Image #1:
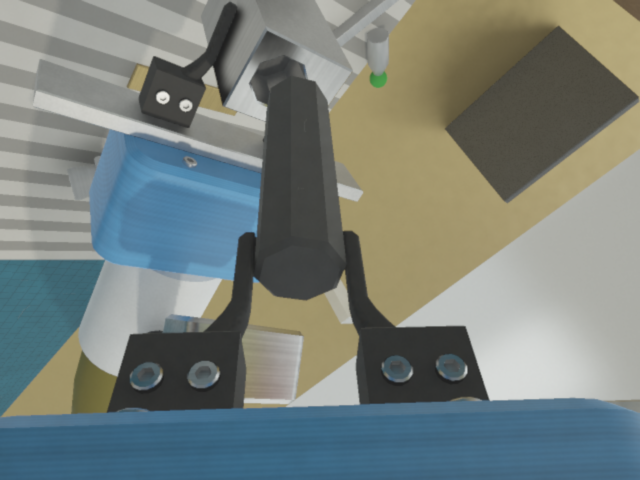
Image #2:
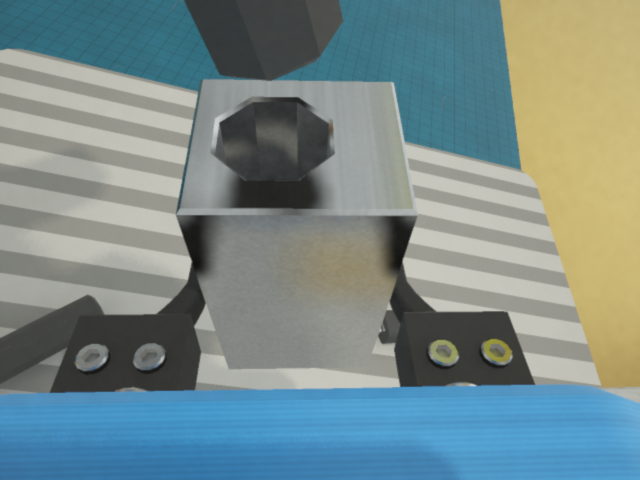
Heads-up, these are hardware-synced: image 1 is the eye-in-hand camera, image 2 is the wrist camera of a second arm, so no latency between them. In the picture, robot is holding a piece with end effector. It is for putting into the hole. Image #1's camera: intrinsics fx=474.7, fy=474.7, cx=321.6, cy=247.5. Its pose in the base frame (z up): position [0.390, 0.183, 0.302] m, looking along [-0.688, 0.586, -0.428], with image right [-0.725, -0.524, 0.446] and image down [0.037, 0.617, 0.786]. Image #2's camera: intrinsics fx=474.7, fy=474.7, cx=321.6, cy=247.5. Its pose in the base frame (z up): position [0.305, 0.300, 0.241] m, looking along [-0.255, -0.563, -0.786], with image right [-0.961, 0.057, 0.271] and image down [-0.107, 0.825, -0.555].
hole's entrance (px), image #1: (279, 84)
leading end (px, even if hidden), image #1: (296, 103)
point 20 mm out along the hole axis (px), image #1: (294, 123)
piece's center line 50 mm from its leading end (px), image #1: (298, 211)
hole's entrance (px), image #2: (273, 135)
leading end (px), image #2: (276, 43)
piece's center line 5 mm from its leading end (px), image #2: (264, 6)
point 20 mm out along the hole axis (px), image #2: (266, 4)
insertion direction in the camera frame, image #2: [-0.04, 0.57, 0.82]
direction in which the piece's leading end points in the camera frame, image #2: [0.23, 0.55, 0.80]
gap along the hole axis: 13.3 mm
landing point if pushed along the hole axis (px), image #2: (280, 123)
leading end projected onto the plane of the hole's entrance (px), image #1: (286, 77)
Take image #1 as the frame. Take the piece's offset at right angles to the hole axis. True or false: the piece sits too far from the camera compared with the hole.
False
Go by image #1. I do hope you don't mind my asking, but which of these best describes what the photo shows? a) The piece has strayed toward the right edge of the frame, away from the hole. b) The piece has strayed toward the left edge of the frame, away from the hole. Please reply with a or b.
a
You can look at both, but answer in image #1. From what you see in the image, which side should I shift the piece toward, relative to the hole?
The left
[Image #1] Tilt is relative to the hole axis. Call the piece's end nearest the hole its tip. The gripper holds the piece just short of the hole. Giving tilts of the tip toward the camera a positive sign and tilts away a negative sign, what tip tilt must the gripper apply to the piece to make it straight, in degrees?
+12.4°
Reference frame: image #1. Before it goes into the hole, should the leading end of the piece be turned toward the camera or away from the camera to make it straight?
toward
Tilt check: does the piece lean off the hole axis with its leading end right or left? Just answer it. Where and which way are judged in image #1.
right
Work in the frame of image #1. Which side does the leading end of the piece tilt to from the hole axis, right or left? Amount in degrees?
right, 9.7°
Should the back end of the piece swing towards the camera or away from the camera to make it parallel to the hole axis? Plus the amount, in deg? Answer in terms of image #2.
towards, 1.6°
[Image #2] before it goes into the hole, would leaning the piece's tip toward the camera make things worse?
yes
